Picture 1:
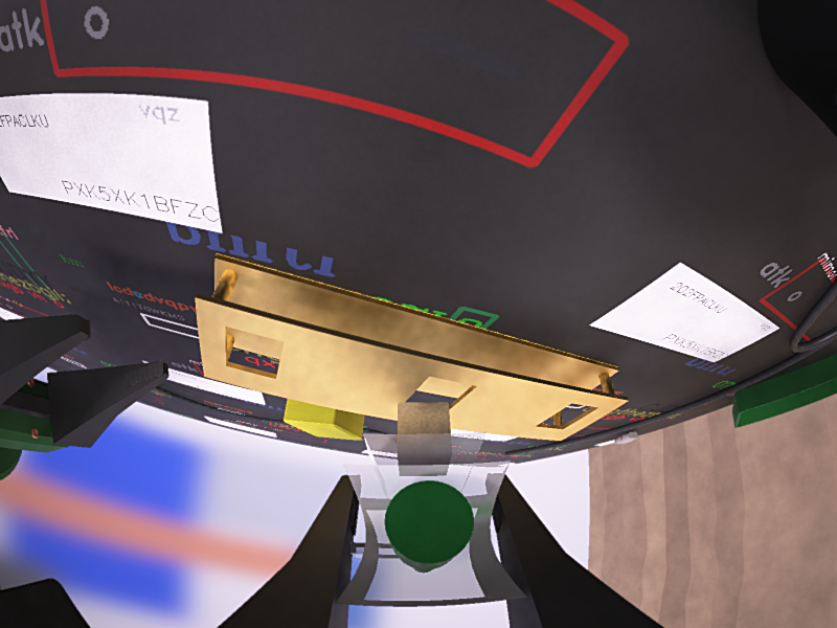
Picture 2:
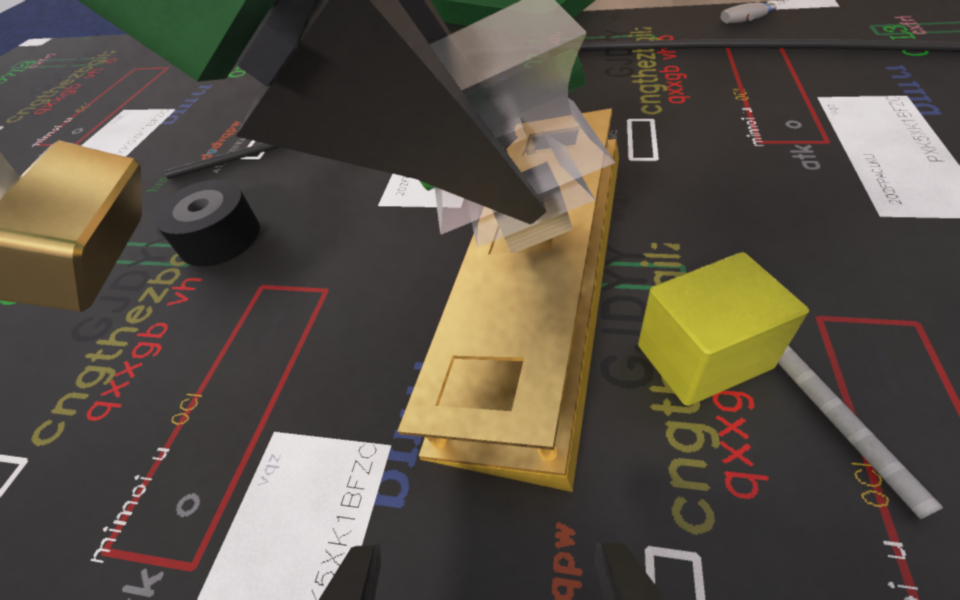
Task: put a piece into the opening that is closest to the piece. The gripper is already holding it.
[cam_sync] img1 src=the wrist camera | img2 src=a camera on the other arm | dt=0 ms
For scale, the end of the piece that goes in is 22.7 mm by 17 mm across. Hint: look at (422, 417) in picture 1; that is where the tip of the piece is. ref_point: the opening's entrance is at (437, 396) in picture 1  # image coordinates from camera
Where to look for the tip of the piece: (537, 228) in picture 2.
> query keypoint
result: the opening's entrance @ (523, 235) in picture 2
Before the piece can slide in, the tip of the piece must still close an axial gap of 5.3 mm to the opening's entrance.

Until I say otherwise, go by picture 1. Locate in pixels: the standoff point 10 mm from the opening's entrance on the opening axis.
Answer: (439, 422)
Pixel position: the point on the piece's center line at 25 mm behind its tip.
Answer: (424, 483)
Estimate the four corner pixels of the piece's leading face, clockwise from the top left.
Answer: (399, 402), (447, 402), (442, 429), (400, 430)
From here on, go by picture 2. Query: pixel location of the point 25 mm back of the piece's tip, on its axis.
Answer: (515, 171)
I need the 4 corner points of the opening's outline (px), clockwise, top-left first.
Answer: (498, 222), (557, 217), (550, 250), (487, 254)
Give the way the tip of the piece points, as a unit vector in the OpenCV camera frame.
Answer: [0.36, 0.65, 0.67]
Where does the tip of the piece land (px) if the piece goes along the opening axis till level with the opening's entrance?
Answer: (540, 239)
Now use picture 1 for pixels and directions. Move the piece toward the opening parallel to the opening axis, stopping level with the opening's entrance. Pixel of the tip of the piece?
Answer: (422, 404)
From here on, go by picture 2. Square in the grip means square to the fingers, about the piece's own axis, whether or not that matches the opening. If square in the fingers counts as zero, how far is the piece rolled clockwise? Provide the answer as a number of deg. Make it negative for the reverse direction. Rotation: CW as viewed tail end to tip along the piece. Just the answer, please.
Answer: -1
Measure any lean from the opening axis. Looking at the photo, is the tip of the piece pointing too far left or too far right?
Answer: It's pointing too far right.
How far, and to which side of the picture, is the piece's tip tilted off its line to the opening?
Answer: 3° to the right
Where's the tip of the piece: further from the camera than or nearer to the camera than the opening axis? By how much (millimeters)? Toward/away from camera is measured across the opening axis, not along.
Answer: 5 mm nearer
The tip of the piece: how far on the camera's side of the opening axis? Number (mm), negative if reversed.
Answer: 5
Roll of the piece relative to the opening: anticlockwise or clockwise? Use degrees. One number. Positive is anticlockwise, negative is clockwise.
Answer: 23
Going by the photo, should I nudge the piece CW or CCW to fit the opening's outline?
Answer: Nudge it 23° CW.
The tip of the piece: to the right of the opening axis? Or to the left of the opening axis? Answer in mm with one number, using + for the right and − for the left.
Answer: 6
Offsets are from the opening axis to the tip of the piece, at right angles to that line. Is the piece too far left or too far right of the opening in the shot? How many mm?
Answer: Right, 6 mm
